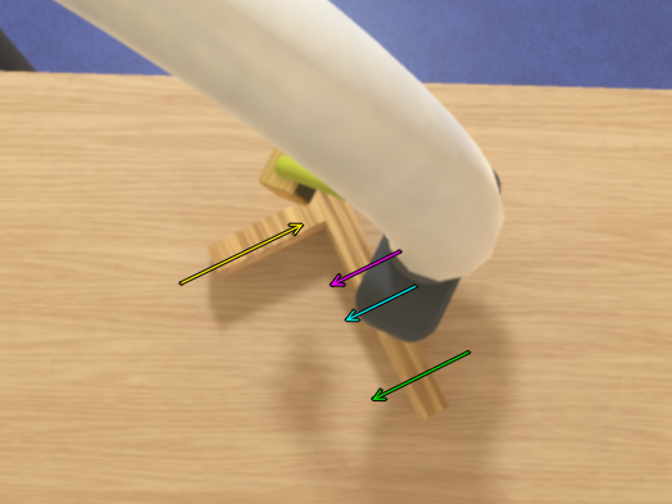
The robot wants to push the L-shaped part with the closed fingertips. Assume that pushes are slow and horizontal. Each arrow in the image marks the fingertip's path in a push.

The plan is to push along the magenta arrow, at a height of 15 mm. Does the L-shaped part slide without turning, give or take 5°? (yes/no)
yes
